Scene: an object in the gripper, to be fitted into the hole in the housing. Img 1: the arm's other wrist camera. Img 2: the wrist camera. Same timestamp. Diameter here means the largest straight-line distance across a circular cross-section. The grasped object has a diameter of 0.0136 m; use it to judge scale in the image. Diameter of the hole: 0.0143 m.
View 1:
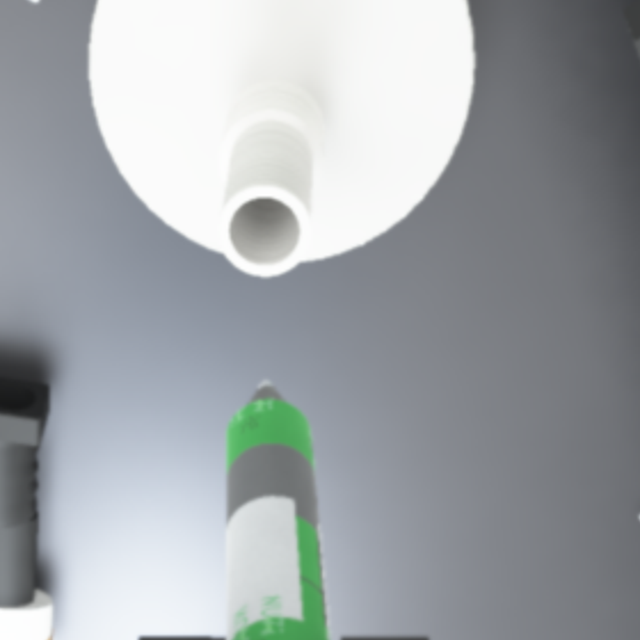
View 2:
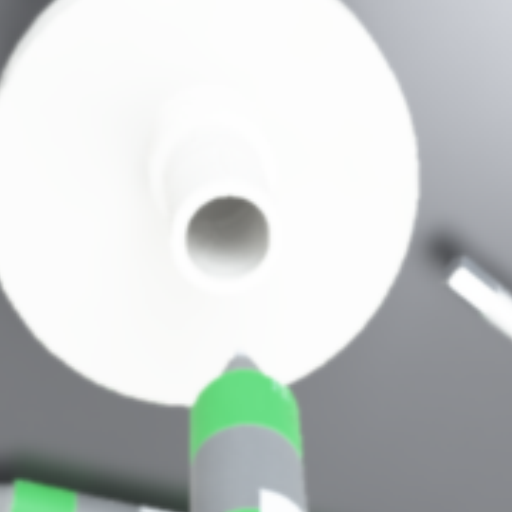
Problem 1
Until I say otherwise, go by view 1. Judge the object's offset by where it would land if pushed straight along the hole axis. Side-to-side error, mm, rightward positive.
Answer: 2.6 mm

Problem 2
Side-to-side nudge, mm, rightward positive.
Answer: -2.6 mm

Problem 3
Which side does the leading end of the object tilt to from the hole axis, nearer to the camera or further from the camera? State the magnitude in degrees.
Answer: Further, 4 deg

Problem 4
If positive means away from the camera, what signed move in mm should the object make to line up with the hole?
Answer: -2.2 mm

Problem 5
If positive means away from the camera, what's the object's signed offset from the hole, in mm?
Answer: +2.2 mm

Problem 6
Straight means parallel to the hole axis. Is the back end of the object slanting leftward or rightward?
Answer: It slants rightward.

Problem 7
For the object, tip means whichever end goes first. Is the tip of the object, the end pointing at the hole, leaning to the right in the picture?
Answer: No
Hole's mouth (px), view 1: [264, 232]
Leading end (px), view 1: [265, 383]
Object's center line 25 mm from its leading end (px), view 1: [269, 462]
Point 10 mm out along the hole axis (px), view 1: [262, 257]
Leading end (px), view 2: [240, 351]
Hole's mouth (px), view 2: [227, 239]
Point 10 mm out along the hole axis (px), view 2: [233, 262]
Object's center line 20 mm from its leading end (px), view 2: [244, 428]
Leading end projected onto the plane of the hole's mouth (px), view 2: [212, 224]
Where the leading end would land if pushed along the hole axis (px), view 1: [277, 244]

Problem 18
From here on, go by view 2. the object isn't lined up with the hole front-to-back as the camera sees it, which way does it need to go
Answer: back, away from the camera

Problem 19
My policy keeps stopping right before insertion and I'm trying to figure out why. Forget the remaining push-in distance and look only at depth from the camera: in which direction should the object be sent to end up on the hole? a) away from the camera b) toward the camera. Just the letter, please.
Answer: a

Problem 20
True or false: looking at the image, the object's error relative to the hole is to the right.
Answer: False

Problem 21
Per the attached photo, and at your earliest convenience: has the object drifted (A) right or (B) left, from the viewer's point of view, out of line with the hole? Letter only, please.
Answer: B
